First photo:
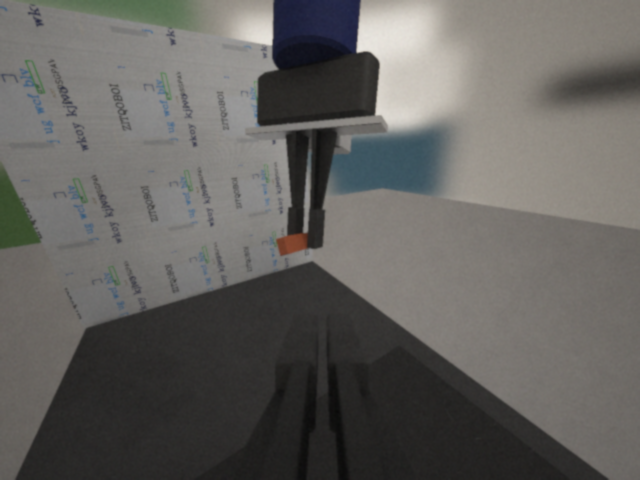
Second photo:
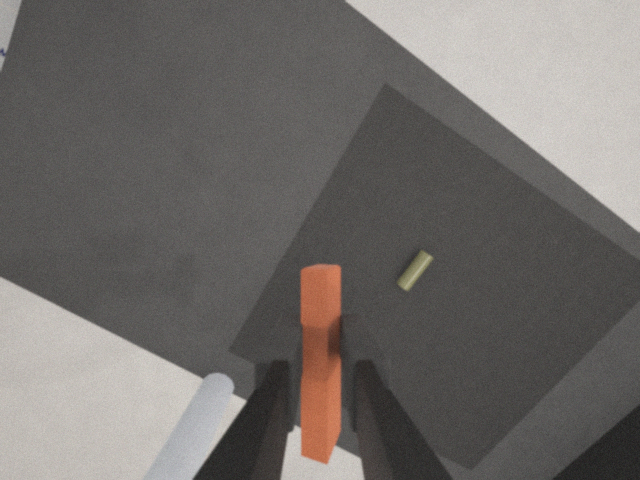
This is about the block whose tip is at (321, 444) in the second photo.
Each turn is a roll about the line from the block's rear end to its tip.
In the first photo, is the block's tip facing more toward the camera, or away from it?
toward
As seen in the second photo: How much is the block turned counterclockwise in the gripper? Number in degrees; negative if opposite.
-20
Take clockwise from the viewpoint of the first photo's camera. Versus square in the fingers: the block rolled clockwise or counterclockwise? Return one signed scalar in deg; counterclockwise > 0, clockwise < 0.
20
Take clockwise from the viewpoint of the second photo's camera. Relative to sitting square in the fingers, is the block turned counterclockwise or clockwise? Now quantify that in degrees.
clockwise, 20 deg
